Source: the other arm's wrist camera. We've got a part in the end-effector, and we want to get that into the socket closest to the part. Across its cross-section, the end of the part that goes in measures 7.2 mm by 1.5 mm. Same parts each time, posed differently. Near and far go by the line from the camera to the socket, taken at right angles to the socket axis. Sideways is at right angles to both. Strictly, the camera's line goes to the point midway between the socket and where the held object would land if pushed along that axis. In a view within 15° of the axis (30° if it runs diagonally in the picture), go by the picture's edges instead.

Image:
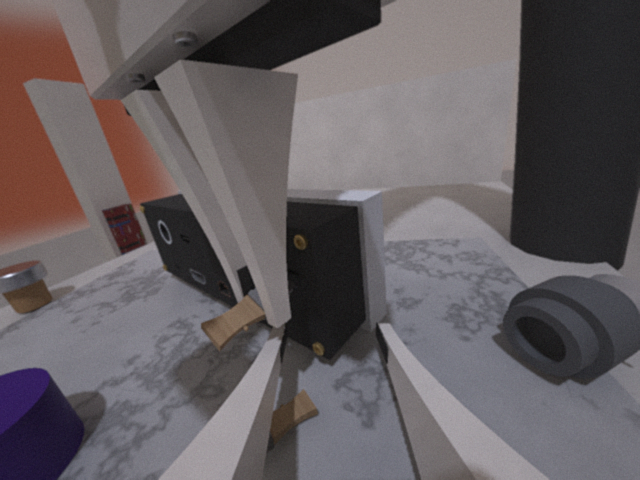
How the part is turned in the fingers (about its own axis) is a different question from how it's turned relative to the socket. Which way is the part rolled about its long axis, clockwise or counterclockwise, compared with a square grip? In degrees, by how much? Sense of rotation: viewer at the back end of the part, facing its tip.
28.2° clockwise
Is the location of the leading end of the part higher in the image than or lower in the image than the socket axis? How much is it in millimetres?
3.5 mm lower
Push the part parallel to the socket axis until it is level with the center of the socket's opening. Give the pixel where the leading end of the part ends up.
(296,279)
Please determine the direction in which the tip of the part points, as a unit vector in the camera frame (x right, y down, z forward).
[0.63, -0.36, 0.69]

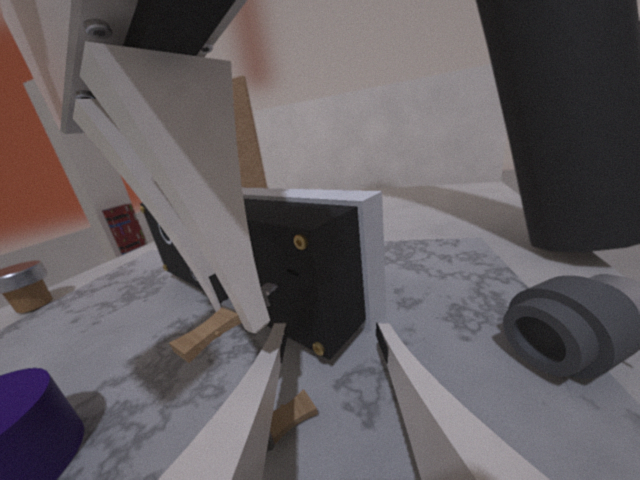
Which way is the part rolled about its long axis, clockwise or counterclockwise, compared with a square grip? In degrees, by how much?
7.1° clockwise
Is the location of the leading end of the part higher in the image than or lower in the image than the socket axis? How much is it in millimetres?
0.2 mm higher
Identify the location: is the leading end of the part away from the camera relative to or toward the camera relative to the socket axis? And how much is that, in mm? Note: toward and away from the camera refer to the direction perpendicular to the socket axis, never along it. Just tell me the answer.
1.8 mm toward
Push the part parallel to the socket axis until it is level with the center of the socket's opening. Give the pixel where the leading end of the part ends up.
(294,271)
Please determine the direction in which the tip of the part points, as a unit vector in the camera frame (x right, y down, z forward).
[0.60, -0.40, 0.69]

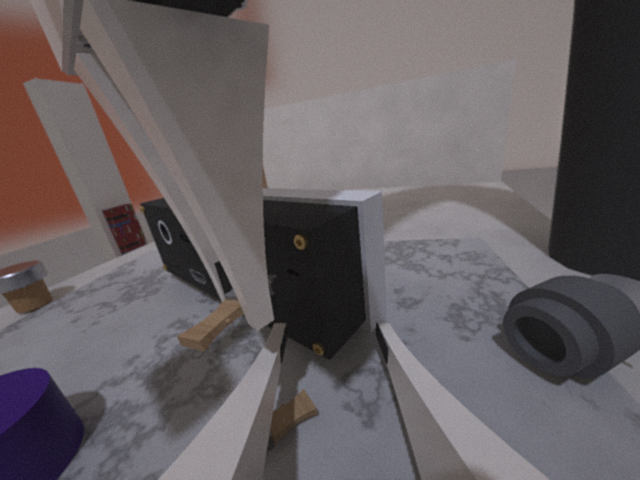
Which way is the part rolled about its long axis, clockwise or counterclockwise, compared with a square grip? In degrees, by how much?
8.3° counterclockwise
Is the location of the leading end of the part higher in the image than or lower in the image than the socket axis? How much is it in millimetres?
3.6 mm higher
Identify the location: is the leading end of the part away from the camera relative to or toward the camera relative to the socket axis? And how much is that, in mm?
2.8 mm toward
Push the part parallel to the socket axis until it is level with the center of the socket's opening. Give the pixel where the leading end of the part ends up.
(292,264)
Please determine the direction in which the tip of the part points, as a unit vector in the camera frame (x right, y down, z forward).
[0.46, -0.38, 0.80]

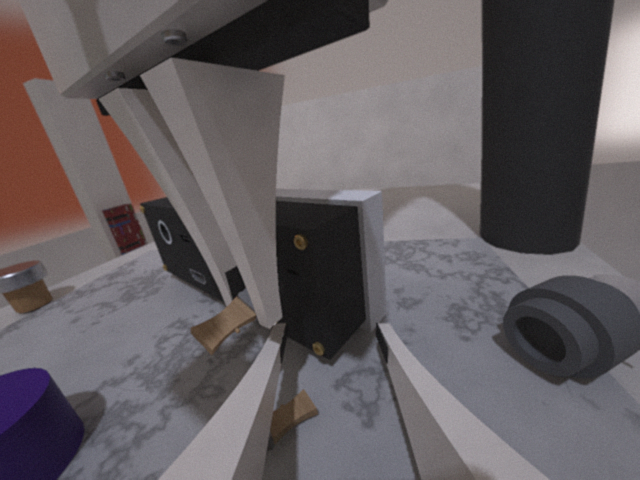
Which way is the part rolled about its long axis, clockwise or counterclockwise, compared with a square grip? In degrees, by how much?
28.5° clockwise
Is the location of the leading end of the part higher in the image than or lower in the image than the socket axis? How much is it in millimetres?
0.7 mm lower
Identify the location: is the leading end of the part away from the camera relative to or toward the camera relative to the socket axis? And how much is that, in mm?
3.8 mm away
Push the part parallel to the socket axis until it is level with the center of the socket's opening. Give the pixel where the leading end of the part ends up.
(289,276)
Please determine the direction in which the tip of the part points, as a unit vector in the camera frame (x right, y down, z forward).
[0.56, -0.37, 0.74]

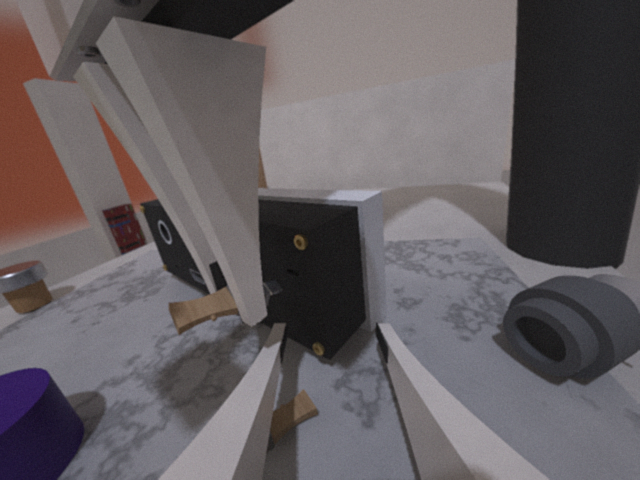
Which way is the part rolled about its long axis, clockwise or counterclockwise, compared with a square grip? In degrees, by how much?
24.2° clockwise
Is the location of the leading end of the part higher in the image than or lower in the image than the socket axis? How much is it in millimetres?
1.3 mm lower
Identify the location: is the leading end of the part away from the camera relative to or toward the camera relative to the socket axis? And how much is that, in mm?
1.0 mm toward
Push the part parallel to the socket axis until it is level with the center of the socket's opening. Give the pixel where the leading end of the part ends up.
(295,274)
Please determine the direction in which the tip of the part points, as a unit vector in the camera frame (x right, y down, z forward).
[0.74, -0.15, 0.65]

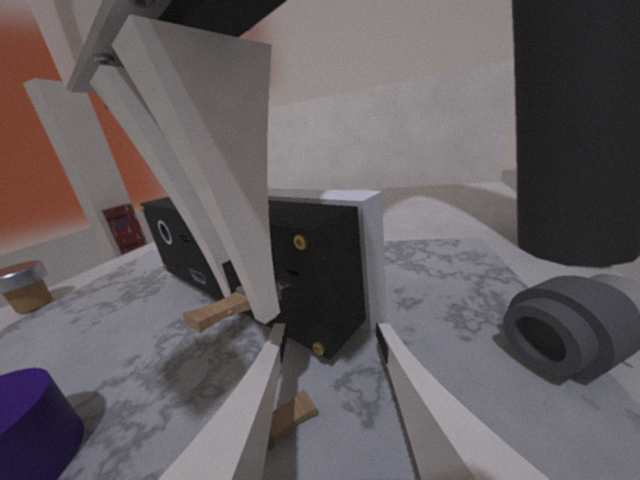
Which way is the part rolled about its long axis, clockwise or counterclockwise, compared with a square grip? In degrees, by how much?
0.0°
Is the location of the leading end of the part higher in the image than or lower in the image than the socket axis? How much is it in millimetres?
1.9 mm lower
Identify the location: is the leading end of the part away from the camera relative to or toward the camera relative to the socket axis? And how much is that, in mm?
2.9 mm toward
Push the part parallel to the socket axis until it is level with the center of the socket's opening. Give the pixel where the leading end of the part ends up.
(298,274)
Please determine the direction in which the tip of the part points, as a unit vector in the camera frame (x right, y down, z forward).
[0.66, -0.20, 0.73]
